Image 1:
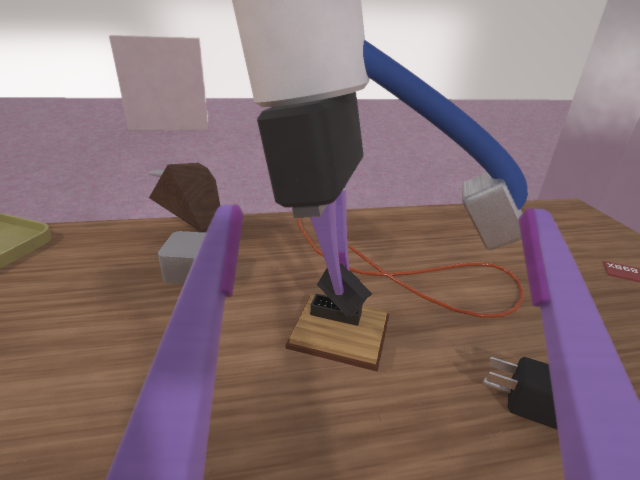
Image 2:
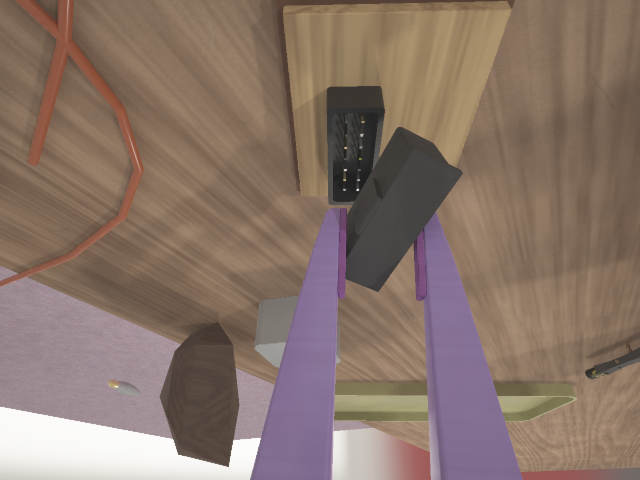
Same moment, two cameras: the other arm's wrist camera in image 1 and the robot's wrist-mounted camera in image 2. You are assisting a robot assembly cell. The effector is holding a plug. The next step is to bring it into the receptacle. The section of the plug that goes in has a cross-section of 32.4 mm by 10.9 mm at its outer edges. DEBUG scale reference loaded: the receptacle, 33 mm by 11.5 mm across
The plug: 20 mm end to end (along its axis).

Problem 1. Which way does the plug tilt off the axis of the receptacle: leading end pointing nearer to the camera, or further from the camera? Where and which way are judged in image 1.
further
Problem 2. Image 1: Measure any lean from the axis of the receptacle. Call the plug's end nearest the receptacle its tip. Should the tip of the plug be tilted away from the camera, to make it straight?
No
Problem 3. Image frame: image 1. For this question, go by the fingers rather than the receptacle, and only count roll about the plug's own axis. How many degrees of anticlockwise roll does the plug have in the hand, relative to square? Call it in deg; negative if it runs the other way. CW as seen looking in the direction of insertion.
-27
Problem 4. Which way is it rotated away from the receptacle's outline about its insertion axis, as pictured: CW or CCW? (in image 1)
CW
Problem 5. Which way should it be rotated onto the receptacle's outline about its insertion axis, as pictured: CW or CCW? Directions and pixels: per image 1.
CCW
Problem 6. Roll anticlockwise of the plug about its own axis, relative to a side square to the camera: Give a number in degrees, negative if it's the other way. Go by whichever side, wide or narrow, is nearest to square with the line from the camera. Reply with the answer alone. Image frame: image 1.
-19
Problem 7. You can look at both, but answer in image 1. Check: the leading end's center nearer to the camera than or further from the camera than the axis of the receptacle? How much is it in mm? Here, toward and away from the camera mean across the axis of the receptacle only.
nearer, 8 mm
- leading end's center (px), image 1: (336, 298)
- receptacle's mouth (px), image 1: (336, 304)
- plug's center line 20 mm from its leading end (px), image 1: (349, 278)
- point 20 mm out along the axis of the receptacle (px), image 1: (338, 282)
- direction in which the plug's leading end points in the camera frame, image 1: [-0.41, 0.74, 0.54]
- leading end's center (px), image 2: (383, 190)
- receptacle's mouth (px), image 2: (353, 162)
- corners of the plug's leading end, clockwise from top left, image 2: (398, 124), (436, 144), (371, 244), (337, 229)
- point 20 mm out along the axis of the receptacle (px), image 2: (356, 217)
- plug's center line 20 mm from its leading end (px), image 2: (393, 227)
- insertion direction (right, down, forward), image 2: [0.00, -0.81, 0.59]
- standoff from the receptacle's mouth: 12 mm
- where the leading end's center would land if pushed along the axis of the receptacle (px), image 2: (380, 159)
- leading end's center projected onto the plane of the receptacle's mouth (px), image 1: (335, 311)
